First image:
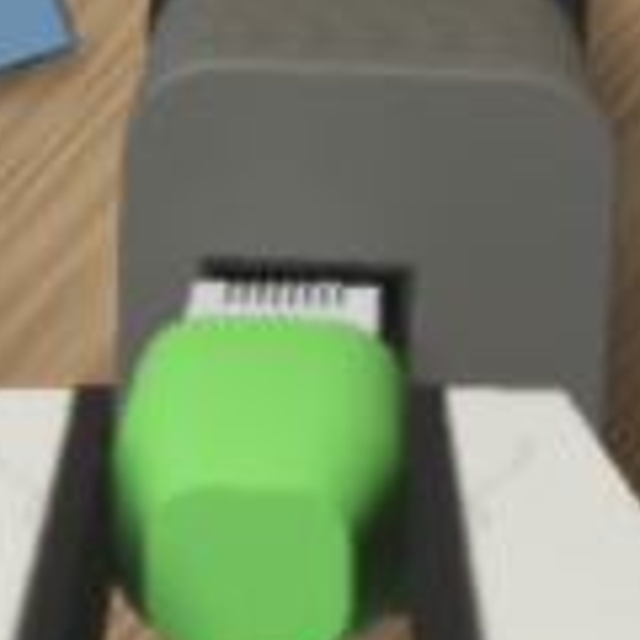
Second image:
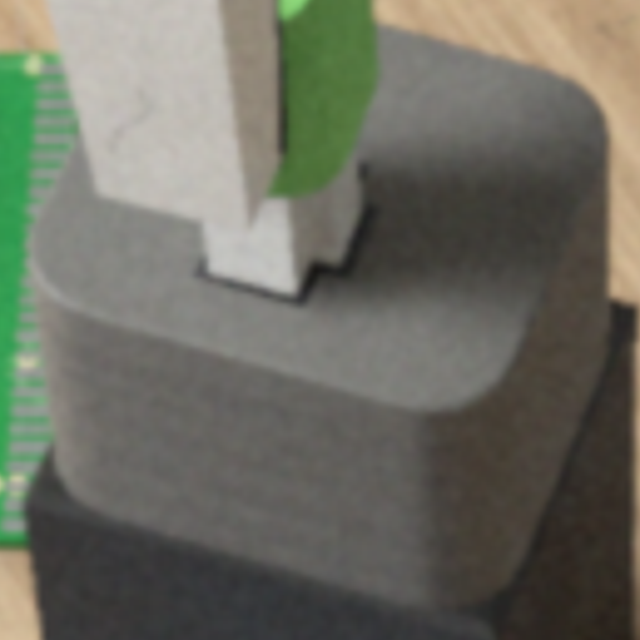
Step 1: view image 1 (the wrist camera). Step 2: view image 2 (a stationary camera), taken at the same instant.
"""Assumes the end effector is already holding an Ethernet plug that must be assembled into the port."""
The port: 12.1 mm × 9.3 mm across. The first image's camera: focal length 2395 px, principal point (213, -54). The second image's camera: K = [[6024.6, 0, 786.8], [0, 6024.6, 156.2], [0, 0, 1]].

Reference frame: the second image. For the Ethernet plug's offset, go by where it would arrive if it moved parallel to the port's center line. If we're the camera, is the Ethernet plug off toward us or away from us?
toward us
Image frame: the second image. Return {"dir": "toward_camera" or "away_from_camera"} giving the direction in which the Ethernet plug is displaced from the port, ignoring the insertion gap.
{"dir": "toward_camera"}
